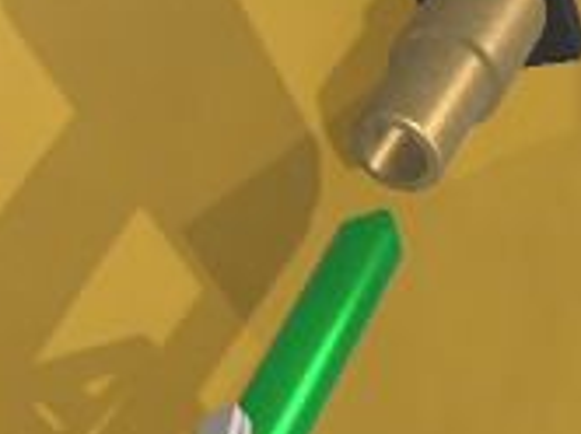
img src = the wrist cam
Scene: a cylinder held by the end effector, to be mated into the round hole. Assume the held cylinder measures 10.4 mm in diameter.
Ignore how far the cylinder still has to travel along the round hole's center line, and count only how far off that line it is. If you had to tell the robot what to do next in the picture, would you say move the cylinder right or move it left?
I'd say move it left.
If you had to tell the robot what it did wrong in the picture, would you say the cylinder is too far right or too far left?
I'd say it's too far right.
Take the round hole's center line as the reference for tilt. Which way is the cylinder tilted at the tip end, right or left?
Left
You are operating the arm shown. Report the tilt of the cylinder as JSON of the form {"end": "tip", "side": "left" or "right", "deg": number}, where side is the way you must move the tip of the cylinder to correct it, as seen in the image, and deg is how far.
{"end": "tip", "side": "right", "deg": 2}
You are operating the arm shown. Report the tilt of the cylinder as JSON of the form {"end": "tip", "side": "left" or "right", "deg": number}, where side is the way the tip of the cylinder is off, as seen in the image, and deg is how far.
{"end": "tip", "side": "left", "deg": 2}
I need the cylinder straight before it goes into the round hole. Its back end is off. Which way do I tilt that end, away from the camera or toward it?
Away from the camera.
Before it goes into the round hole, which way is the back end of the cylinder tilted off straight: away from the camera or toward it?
The back end is tilted 3° toward the camera.
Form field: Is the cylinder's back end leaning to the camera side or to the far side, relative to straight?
The back end leans 3° to the camera side.
